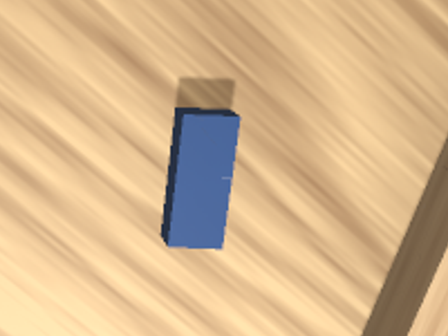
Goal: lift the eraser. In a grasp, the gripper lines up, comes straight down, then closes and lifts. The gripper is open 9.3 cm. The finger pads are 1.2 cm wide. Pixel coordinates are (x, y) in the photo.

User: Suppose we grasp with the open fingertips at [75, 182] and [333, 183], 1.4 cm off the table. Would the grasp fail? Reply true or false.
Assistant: true
